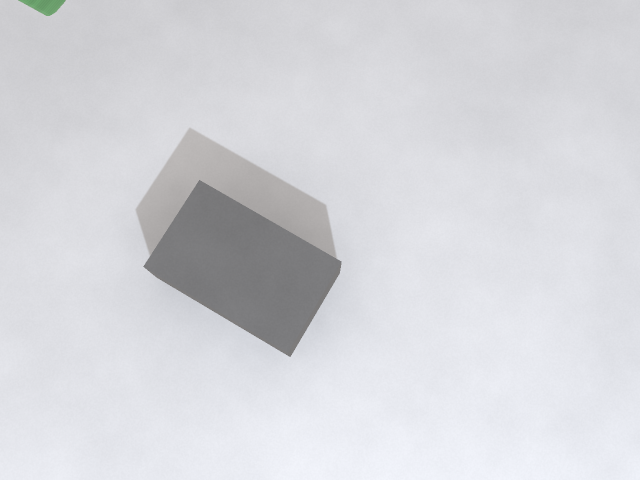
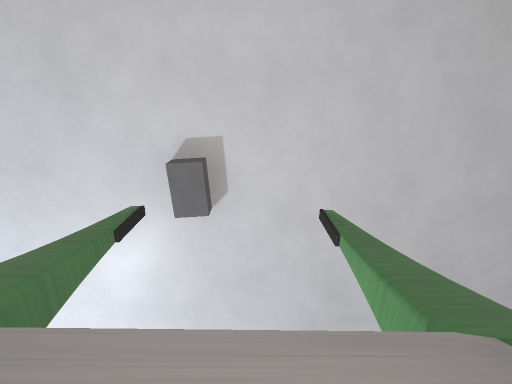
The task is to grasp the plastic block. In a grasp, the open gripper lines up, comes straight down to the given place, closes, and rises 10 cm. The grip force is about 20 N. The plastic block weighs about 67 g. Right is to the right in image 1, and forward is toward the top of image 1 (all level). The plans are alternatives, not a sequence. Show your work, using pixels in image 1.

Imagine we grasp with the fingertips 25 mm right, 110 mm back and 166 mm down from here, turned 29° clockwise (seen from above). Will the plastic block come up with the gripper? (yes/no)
Open fingertips: (202, 412) and (431, 304)
Their height above the table: 12 mm
Way in: clear.
Between the pads: nothing. They close 3 mm to the side of it.
Answer: no

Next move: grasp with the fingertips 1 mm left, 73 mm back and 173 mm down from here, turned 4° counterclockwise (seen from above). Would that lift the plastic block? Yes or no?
Open fingertips: (191, 376) and (321, 173)
Their height above the table: 6 mm
Way in: clear.
The fingers overlap it by 20 mm from their tips.
Width at the pads: 41 mm
Once gripped, the pads press on it head-on.
Weight: about 67 g
Center of mass: (245, 270), 4 mm horizontally from the middle of where it's gripped
The pads can hold that.
Answer: Yes
